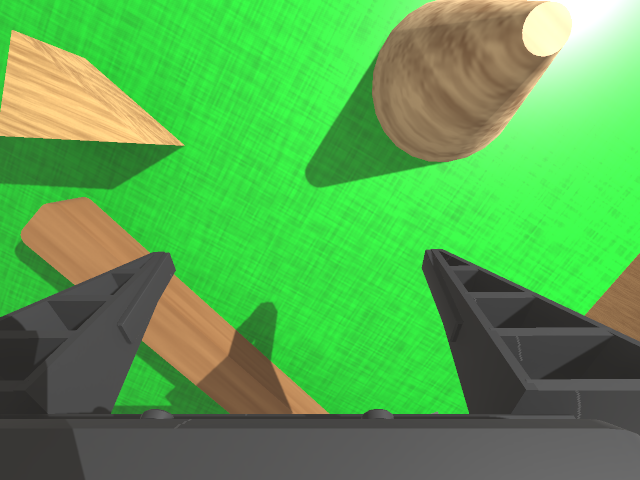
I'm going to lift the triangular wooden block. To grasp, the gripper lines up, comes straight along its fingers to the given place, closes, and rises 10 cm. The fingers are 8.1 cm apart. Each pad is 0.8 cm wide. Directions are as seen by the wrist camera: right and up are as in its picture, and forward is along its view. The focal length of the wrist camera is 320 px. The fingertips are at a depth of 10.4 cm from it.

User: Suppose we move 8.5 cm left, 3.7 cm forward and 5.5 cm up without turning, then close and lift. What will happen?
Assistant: It's held firmly, and lifts cleanly.

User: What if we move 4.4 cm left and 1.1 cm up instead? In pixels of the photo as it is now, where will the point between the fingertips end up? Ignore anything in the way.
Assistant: (162, 226)

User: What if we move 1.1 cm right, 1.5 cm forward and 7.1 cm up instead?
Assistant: (329, 64)
